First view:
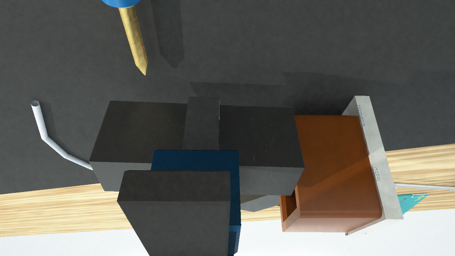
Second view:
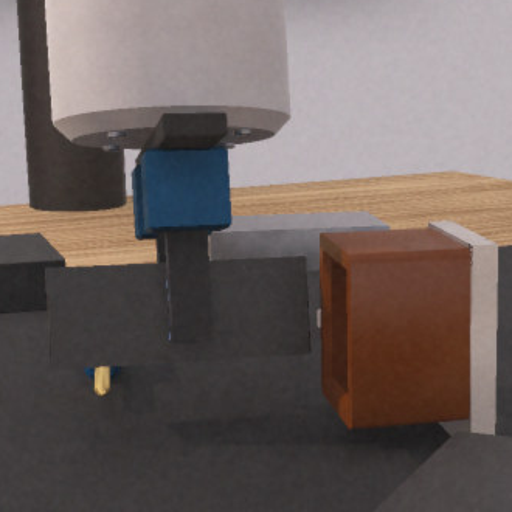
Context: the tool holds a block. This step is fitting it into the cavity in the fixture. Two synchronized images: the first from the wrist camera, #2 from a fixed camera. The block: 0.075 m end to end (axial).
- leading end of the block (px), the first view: [292, 151]
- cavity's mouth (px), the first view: [285, 175]
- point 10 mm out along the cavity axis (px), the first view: [265, 175]
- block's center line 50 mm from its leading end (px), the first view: [169, 147]
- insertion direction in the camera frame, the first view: [1.00, 0.01, 0.02]
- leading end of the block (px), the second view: [303, 304]
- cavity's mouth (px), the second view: [335, 328]
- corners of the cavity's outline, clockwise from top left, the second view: [324, 257], [345, 275], [346, 402], [325, 376]
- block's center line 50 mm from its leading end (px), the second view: [136, 313]
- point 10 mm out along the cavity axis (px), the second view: [300, 330]
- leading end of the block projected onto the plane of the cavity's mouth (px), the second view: [313, 304]
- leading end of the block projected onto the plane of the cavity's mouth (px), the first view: [299, 151]

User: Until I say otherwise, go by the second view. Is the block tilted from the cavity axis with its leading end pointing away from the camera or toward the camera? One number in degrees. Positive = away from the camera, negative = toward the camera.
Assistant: -3

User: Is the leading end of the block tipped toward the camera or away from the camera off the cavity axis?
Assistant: toward

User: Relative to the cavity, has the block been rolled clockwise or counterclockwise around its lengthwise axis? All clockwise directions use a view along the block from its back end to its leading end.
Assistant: counterclockwise

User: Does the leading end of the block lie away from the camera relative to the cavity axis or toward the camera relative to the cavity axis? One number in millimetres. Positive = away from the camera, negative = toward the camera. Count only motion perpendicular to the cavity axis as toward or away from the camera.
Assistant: 29.9

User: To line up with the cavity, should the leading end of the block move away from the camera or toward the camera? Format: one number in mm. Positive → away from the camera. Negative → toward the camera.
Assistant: -29.9

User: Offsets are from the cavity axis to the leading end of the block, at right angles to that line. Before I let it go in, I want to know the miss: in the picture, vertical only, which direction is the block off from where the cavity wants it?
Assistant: Up

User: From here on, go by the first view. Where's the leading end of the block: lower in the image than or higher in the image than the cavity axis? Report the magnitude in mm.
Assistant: higher, 10.8 mm

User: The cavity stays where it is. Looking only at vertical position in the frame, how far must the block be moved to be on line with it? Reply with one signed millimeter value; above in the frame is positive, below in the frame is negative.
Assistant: -10.8 mm

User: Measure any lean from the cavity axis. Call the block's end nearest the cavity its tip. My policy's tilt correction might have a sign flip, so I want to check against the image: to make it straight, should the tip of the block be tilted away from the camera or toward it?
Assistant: The tip should be tilted toward the camera.

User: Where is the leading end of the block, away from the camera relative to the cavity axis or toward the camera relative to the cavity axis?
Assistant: toward

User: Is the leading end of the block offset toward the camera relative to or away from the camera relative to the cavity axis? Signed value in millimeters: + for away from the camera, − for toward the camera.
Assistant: -28.8
